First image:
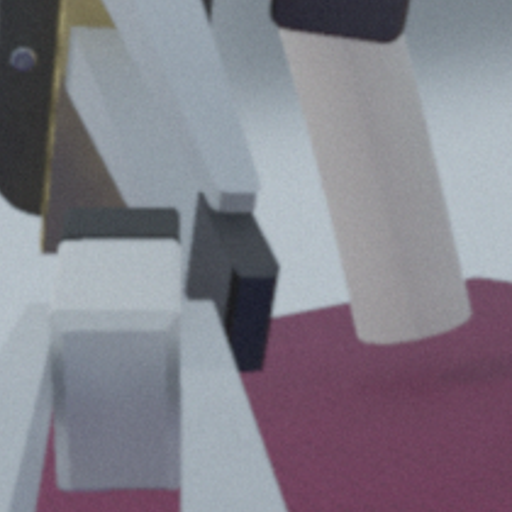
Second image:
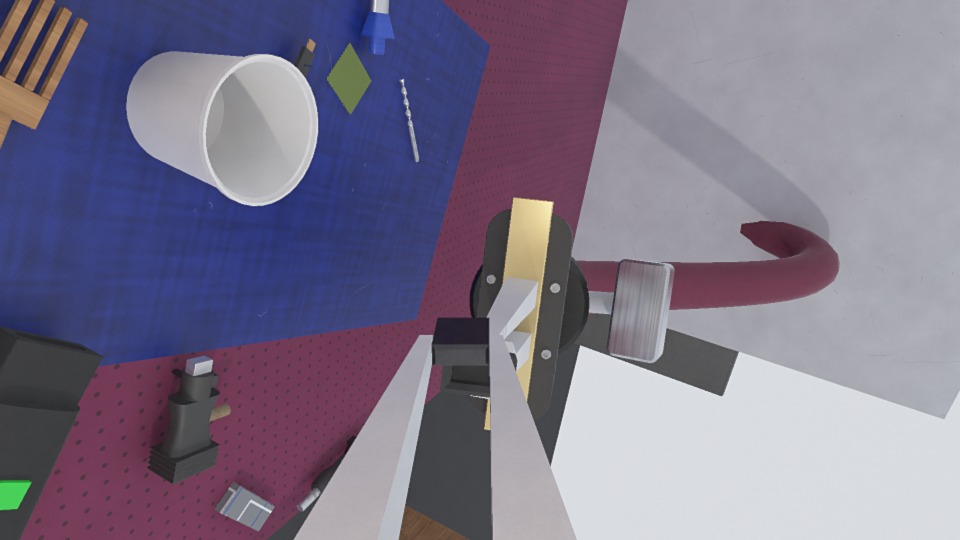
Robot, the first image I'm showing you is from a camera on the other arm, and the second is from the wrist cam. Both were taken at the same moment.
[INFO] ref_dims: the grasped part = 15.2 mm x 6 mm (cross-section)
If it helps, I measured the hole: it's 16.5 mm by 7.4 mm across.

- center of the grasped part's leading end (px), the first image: x=249, y=324
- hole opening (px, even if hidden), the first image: x=124, y=292
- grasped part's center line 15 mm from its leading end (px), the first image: x=222, y=263
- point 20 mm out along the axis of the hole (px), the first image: x=129, y=213
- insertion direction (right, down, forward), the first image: [0.01, 0.42, -0.91]
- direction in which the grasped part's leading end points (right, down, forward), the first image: [0.21, 0.43, -0.88]
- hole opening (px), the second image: x=478, y=375
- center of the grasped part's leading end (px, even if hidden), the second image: x=463, y=325
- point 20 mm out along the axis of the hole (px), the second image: x=478, y=394
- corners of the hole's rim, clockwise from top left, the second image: x=452, y=359, x=507, y=366, x=504, y=390, x=450, y=383
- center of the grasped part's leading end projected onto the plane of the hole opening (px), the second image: x=463, y=324
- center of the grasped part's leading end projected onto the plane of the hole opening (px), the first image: x=250, y=336
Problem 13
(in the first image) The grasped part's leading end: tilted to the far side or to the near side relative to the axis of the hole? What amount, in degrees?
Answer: 1° to the far side
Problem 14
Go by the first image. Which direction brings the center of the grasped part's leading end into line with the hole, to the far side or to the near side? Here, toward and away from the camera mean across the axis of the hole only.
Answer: near side
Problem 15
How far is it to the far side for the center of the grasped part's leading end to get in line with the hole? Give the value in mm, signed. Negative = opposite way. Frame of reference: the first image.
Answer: -6
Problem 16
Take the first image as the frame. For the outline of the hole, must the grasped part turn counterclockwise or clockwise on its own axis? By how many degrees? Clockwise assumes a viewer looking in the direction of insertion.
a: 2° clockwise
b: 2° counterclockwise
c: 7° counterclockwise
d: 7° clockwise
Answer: d
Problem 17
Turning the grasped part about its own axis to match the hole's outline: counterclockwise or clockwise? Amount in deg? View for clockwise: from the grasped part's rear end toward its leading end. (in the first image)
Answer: 7° clockwise
